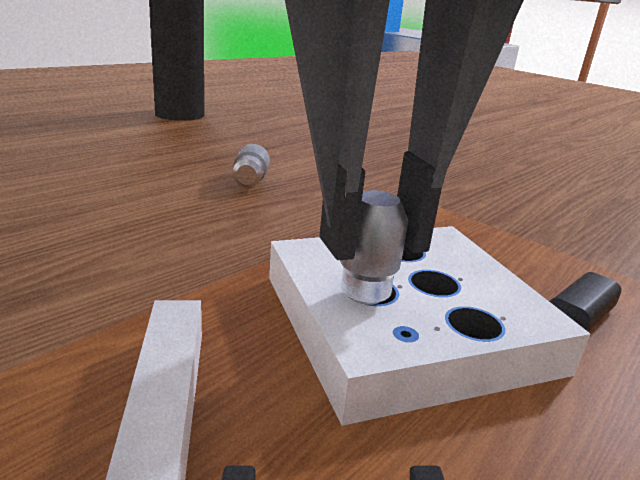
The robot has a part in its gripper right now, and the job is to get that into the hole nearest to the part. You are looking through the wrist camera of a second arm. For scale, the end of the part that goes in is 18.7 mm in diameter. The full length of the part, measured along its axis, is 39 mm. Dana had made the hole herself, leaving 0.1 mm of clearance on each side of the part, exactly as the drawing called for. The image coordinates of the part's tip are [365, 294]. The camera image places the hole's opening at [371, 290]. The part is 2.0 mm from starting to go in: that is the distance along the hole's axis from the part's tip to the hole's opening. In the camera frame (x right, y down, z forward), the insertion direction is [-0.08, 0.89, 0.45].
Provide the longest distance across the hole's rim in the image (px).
49 px
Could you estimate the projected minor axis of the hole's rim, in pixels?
26 px
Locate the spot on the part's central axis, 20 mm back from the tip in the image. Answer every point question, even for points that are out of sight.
[372, 247]
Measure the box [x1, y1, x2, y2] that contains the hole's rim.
[347, 278, 396, 304]
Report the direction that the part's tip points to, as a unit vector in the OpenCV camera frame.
[-0.08, 0.89, 0.45]
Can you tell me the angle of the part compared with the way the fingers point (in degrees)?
0°
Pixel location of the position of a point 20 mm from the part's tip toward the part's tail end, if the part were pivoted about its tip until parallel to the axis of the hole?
[372, 247]
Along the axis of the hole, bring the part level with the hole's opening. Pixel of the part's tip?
[364, 299]
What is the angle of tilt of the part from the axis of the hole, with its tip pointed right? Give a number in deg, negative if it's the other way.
0
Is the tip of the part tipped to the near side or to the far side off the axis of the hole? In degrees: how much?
0°
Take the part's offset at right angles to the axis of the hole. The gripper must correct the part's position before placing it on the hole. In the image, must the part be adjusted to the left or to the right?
To the right
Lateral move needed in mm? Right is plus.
2.2 mm
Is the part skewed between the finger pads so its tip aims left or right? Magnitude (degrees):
0°
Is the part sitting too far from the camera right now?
No
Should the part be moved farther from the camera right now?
Yes
